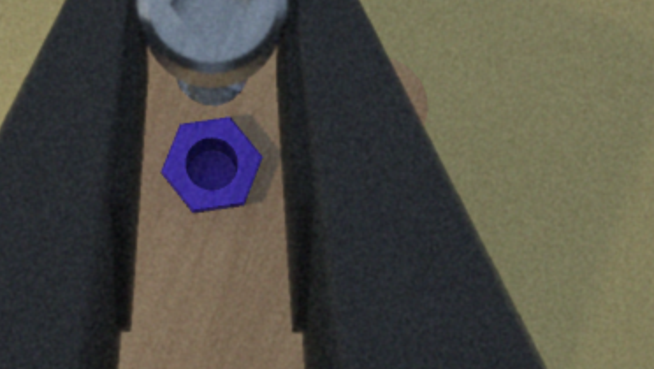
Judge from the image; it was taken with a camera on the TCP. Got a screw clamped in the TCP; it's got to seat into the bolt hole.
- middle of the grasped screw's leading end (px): [212, 70]
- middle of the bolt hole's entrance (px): [211, 163]
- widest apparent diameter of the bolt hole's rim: 53 px
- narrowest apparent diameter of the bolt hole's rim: 52 px
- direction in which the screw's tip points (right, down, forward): [0.02, 0.21, 0.98]
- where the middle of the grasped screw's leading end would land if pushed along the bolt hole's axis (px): [211, 164]
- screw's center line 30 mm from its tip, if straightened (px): [212, 7]

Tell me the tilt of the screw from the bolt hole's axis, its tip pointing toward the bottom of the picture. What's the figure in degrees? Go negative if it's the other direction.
0

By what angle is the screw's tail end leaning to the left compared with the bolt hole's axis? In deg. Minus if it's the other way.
0

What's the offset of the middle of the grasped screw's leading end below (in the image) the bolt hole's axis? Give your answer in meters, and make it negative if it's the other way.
0.0000
